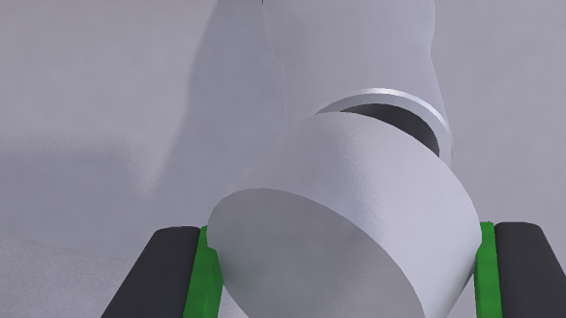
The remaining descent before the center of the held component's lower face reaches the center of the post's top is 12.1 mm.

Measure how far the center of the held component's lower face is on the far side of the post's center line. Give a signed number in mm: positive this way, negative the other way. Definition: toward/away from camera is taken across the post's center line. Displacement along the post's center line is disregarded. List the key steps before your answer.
Leading end at [376, 208], post at [371, 160]
Gap along the axis ≈ 12.1 mm
Pushed straight on, it lands at [365, 133]
Its miss has a component of 27.0 px toward the camera
Scale that way ≈ 7.3 px/mm
Offset = 27.0 / 7.3 = 3.7 mm
=> -3.7

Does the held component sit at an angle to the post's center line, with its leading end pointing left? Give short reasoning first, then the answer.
Leading end at [376, 208]
10 mm back along its center line: [323, 276]
If it were straight, that would be at [387, 282]
The difference has a component of 62.8 px left
At about 11.28 px/mm, that's 62.8 / 11.28 = 5.6 mm
Its tail end leans asin(5.6 / 10) = 34° that way, so its leading end points right
=> no

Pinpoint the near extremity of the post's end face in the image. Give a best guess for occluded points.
[361, 91]

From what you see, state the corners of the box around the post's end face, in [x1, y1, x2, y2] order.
[287, 90, 454, 222]

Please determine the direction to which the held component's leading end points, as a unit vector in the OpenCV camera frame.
[0.45, -0.60, 0.66]

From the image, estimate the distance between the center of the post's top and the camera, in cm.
9.8 cm
